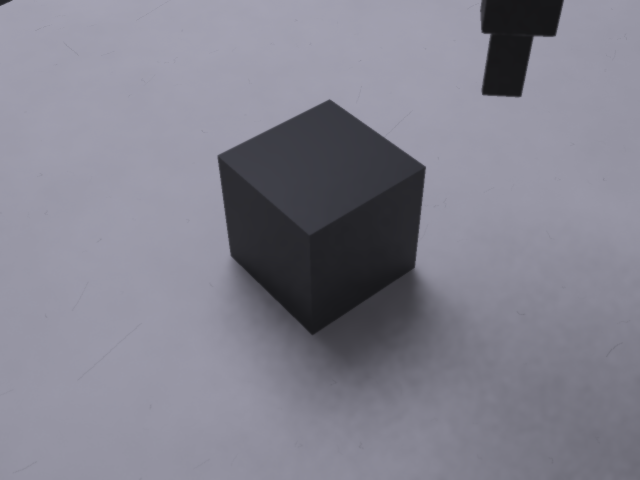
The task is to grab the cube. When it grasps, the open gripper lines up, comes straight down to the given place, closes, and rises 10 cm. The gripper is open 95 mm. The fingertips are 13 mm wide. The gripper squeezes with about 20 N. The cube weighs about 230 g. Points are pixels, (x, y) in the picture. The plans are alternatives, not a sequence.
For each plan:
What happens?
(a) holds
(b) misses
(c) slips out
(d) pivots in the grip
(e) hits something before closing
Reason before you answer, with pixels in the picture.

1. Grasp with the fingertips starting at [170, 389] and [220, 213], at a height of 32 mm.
Way in: a finger hits the cube at [227, 162].
Answer: e

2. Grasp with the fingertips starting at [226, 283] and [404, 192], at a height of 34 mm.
Way in: clear.
The fingers overlap it by 29 mm from their tips.
Width at the pads: 63 mm
Once gripped, the pads press on it head-on.
Weight: about 230 g
Center of mass: [321, 214], 13 mm horizontally from the middle of where it's gripped
The pads can hold that.
Answer: a

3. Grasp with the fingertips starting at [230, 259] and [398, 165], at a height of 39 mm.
Way in: clear.
The fingers overlap it by 24 mm from their tips.
Width at the pads: 62 mm
Once gripped, the pads press on it head-on.
Weight: about 230 g
Center of mass: [321, 214], 3 mm horizontally from the middle of where it's gripped
The pads can hold that.
Answer: a

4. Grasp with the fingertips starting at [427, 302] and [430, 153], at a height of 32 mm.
Way in: clear.
The fingers overlap it by 31 mm from their tips.
They meet a corner or a slope.
That's too steep for friction to hold.
Answer: c

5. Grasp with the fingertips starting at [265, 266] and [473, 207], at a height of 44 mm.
Way in: clear.
The fingers overlap it by 19 mm from their tips.
They meet a corner or a slope.
That's too steep for friction to hold.
Answer: c

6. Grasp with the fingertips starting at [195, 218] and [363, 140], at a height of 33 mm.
Way in: clear.
The fingers overlap it by 31 mm from their tips.
Width at the pads: 63 mm
Once gripped, the pads press on it head-on.
Weight: about 230 g
Center of mass: [321, 214], 30 mm horizontally from the middle of where it's gripped
The pads can hold that.
Answer: a

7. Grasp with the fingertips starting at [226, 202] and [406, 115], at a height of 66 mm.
Way in: clear.
Between the pads: nothing. They close 2 mm short of it.
Answer: b

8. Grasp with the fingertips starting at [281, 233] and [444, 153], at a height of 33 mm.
Way in: a finger hits the cube at [266, 177].
Answer: e
